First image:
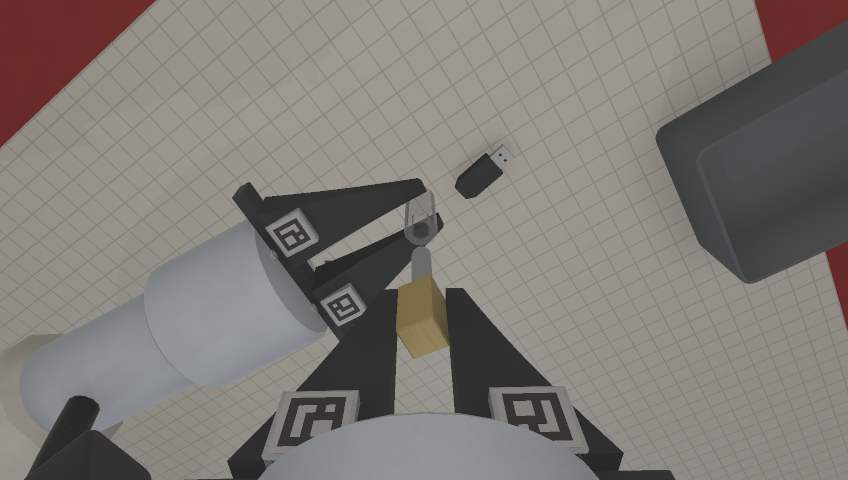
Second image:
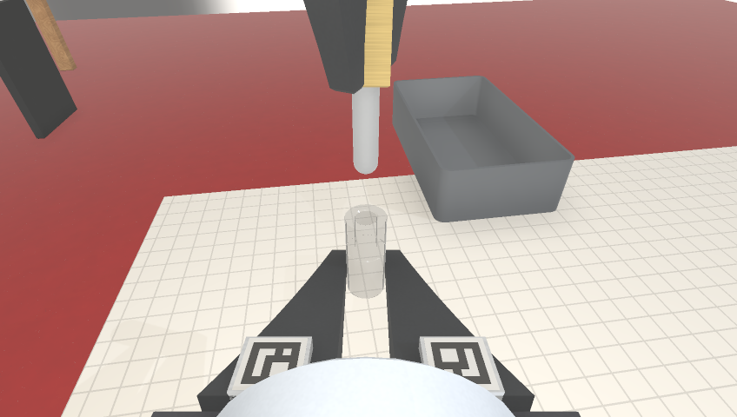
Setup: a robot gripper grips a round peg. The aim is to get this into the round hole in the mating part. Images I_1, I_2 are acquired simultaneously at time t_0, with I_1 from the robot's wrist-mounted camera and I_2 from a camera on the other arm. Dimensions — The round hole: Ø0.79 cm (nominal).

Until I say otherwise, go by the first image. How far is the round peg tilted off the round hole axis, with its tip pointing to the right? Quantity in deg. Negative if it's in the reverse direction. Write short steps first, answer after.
Tip at (421, 251)
50 mm back along its center line: (422, 333)
If it were straight, that would be at (422, 333)
The difference has a component of 0.1 px to the left
At about 3.28 px/mm, that's 0.1 / 3.28 = 0.0 mm
Its rear end leans asin(0.0 / 50) = 0° that way
=> 0
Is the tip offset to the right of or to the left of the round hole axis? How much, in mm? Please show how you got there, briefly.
Tip at (421, 251), round hole at (420, 230)
Gap along the axis ≈ 18.1 mm
Pushed straight in, it lands at (420, 230)
Its miss has a component of 0.1 px to the right
Scale that way ≈ 2.28 px/mm
Offset = 0.1 / 2.28 = 0.0 mm
=> 0.0 mm
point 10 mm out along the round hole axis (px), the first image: (421, 241)
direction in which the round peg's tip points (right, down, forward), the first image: [-0.01, -0.48, 0.88]
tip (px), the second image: (365, 172)
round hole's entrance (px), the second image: (365, 216)
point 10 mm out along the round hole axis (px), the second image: (365, 193)
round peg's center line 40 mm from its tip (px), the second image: (365, 37)
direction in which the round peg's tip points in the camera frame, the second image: [0.00, 0.79, 0.61]
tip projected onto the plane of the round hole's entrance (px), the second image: (365, 216)
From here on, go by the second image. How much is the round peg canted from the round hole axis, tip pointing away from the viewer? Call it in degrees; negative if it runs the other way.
0
